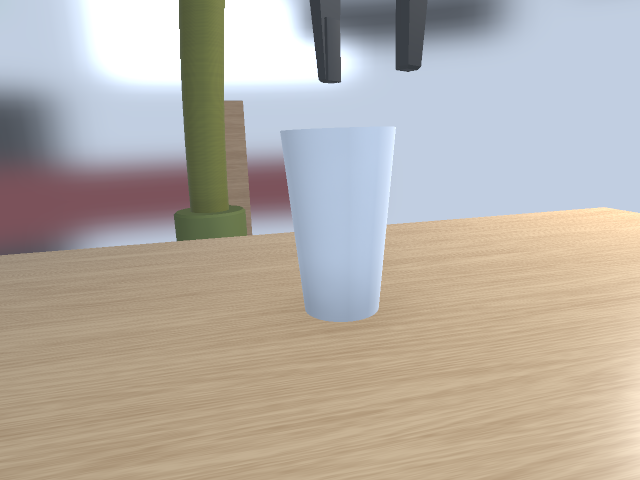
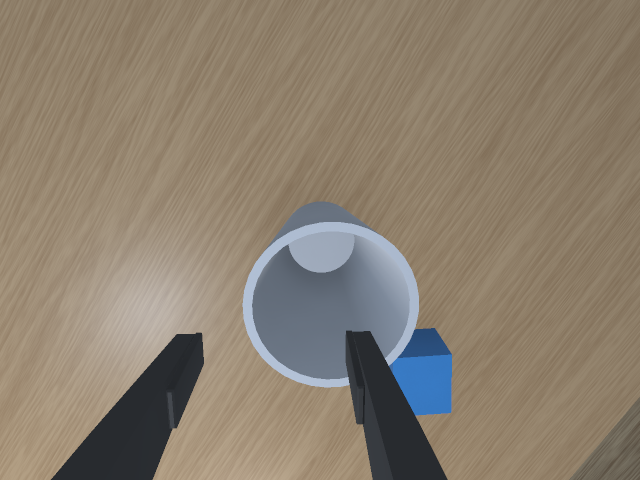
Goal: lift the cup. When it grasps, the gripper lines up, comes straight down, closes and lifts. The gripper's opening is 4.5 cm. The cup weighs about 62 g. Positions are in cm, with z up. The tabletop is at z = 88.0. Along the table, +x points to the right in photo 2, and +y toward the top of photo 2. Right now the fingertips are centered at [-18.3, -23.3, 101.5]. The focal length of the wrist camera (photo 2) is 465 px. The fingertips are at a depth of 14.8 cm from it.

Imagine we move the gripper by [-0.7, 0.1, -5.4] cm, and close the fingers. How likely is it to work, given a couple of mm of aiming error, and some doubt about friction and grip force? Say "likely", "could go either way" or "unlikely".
likely

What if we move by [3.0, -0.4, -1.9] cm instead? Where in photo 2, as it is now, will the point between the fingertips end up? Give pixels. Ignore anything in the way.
[361, 330]

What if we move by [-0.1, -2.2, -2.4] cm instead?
[277, 370]
